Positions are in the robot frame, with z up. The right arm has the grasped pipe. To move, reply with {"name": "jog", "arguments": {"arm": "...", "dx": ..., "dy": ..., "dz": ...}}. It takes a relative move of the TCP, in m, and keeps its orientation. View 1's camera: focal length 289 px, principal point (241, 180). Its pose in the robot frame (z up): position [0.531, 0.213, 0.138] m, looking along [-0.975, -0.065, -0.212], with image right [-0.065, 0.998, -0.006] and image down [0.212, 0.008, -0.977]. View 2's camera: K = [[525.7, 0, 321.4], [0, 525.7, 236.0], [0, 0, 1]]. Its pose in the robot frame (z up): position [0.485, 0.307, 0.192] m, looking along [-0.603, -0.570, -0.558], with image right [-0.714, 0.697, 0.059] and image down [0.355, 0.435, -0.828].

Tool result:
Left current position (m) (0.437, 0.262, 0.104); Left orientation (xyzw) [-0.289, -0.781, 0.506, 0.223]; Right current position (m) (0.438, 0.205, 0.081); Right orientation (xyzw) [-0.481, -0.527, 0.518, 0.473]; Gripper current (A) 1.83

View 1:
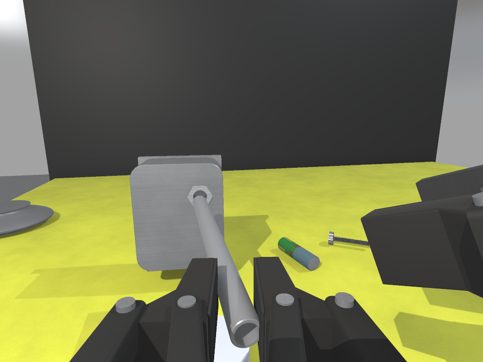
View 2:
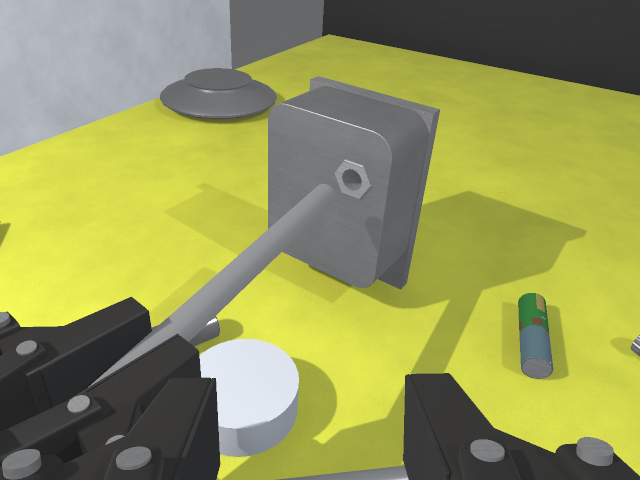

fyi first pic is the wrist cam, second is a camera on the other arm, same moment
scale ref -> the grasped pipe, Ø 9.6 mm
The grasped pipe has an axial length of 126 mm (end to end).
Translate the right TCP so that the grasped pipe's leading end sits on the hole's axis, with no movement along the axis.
{"name": "jog", "arguments": {"arm": "right", "dx": 0.000, "dy": 0.000, "dz": -0.002}}

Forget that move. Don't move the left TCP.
{"name": "jog", "arguments": {"arm": "left", "dx": 0.000, "dy": 0.000, "dz": 0.000}}
